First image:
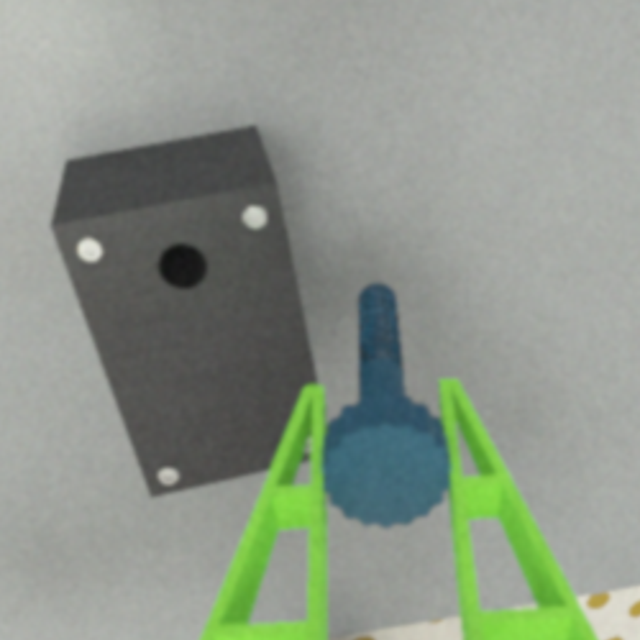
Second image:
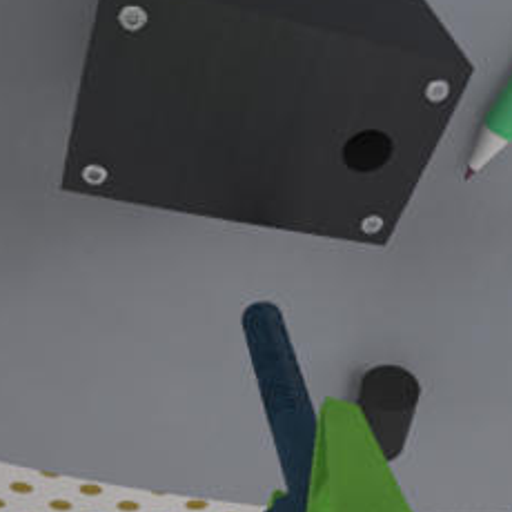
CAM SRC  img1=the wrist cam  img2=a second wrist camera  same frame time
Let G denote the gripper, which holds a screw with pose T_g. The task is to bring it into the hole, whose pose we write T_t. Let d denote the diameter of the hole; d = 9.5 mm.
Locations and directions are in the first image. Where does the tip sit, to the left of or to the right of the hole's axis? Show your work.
Tip at (377, 300), hole at (182, 266)
Gap along the axis ≈ 10.0 mm
Pushed straight in, it lands at (367, 279)
Its miss has a component of 173.6 px right
Scale that way ≈ 5.02 px/mm
Offset = 173.6 / 5.02 = 34.6 mm
Answer: right

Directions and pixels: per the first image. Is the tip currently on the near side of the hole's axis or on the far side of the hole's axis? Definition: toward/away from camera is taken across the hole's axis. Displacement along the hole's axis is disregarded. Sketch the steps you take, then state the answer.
The first image: tip at (377, 300), hole at (182, 266)
The second image: tip at (261, 316), hole at (367, 151)
Let g be the gap along the axis, d the offset away from the first image's camera, and s the offset to the right in the first image
s ≈ 34.6 mm
In the first image it looks 7.6 mm out along the axis: 0.39 g + 0.89 d - 0.22 s = 7.6
In the second image it looks 22.5 mm out along the axis: 0.61 g - 0.46 d + 0.64 s = 22.5
Solving: g = 10.1 mm, d = 12.7 mm
Answer: far side

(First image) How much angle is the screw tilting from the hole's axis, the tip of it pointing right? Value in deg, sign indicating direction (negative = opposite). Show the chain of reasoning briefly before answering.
Tip at (377, 300)
50 mm back along its center line: (385, 446)
If it were straight, that would be at (444, 439)
The difference has a component of 58.6 px left
At about 6.52 px/mm, that's 58.6 / 6.52 = 9.0 mm
Its back end leans asin(9.0 / 50) = 10° that way, so its tip points right
Answer: 10

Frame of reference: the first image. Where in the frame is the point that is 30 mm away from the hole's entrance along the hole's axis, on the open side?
(188, 337)

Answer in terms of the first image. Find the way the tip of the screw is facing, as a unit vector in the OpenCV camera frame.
[-0.05, -0.59, 0.81]

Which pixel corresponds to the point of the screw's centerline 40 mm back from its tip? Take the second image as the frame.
(308, 469)

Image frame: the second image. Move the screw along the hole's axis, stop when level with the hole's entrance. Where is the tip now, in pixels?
(255, 280)
